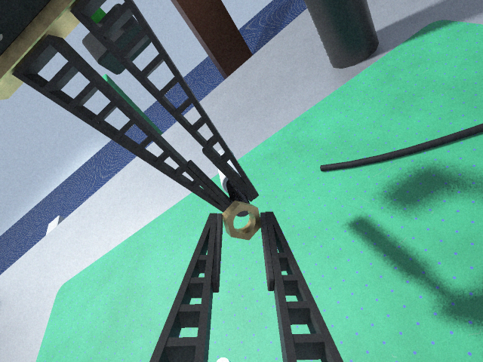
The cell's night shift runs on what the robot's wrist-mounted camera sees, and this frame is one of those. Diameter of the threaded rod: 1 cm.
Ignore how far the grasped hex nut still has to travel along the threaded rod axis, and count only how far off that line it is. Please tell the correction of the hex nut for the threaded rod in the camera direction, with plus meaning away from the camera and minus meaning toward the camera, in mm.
+1 mm
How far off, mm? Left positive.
3 mm
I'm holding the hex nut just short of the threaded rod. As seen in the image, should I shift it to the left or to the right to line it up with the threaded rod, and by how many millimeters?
To the right, 3 mm
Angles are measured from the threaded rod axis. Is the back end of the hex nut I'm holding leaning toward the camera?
Yes.
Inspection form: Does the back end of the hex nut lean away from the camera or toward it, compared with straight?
The back end leans 11° toward the camera.
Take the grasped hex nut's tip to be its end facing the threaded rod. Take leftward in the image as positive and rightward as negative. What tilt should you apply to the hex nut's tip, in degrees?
-14°
